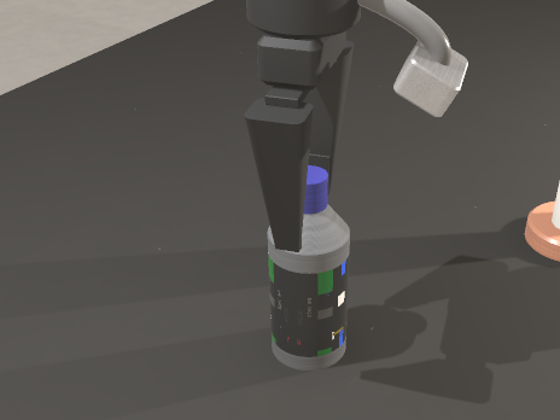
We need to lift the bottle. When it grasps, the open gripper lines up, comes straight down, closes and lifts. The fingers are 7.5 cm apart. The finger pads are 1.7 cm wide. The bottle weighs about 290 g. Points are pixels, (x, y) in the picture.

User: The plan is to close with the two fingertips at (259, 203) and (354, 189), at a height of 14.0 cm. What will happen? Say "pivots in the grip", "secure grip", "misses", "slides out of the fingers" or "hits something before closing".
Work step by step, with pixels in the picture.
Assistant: Way in: clear.
The fingers overlap it by 2.4 cm from their tips.
Width at the pads: 2.7 cm
Once gripped, the pads press on it about 10° from head-on.
Weight: about 290 g
Center of mass: (308, 281), 0.9 cm horizontally from the middle of where it's gripped
The pads can hold that.
Answer: secure grip
